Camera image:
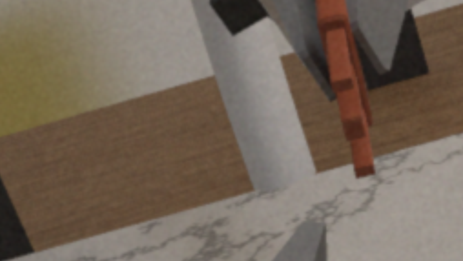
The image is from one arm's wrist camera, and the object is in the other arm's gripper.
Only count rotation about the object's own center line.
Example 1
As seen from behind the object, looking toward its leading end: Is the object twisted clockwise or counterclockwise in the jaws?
Counterclockwise
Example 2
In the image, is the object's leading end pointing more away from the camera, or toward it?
Toward
